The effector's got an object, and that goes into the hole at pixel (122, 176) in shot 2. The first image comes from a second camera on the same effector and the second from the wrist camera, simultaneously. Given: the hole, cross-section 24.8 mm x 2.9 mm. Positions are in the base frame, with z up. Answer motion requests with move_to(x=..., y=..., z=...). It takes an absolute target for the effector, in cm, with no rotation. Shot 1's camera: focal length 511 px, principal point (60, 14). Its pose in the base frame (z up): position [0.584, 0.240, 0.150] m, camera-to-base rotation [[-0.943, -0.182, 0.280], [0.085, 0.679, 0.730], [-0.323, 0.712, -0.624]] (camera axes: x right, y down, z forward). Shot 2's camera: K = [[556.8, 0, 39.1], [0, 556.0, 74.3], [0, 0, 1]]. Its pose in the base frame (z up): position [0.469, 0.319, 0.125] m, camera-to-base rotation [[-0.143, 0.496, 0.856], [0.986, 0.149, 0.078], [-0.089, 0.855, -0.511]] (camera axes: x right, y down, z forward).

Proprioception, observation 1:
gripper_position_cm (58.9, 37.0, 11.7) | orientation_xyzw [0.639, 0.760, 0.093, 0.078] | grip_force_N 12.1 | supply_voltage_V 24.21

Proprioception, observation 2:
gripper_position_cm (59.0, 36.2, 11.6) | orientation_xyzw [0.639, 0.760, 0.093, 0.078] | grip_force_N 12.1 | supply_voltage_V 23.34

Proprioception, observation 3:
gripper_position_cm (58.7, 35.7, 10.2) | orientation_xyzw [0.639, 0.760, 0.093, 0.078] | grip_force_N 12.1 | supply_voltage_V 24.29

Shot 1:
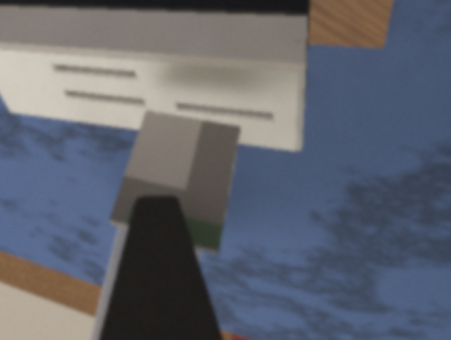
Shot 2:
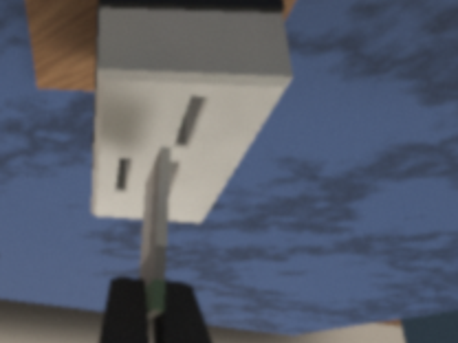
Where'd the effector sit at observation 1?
(58.9, 37.0, 11.7)
